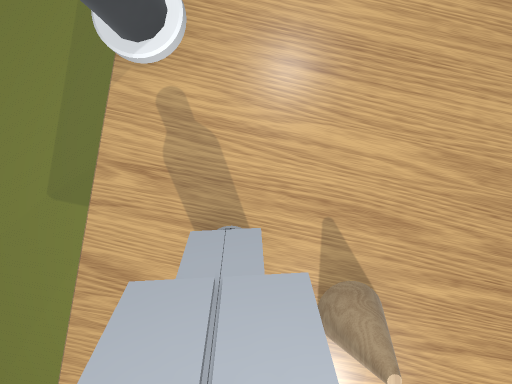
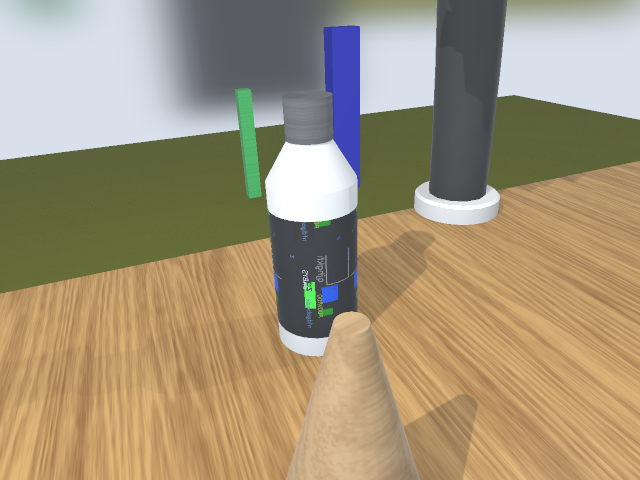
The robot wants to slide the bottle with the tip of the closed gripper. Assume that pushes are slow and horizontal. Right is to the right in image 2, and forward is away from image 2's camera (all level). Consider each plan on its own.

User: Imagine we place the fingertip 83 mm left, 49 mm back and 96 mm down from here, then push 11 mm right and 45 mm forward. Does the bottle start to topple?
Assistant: Yes

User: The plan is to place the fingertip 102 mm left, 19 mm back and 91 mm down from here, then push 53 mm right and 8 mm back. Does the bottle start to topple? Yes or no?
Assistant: Yes

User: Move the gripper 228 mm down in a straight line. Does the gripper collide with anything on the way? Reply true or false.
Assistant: true

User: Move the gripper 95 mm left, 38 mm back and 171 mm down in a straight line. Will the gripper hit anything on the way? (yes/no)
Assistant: yes

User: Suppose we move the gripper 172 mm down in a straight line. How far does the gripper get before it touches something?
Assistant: All the way
